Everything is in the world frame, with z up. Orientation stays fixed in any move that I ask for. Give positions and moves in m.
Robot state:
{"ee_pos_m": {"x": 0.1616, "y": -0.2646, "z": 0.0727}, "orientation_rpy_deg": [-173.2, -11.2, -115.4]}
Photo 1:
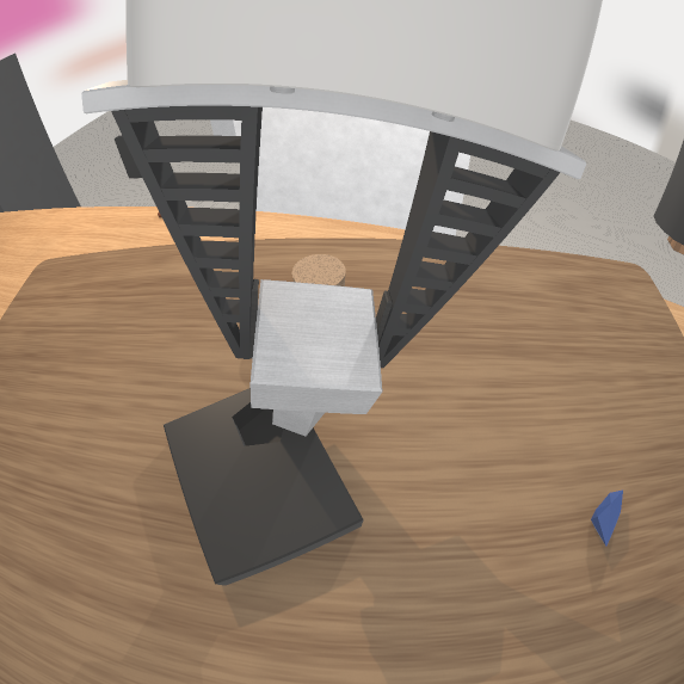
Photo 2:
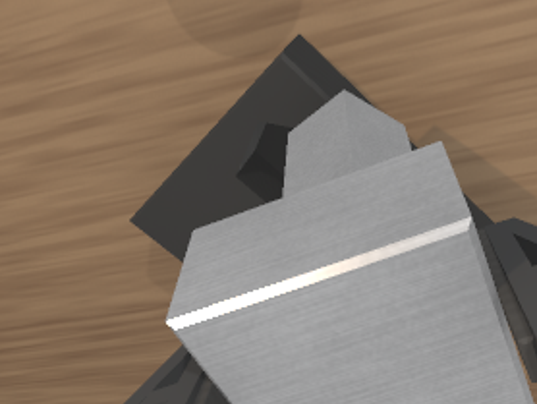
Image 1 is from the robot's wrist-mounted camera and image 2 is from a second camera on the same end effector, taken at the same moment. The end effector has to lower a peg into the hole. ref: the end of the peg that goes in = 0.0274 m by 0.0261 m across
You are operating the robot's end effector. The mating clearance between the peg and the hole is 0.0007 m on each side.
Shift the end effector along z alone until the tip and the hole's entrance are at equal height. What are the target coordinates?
{"x": 0.1616, "y": -0.2646, "z": 0.0680}
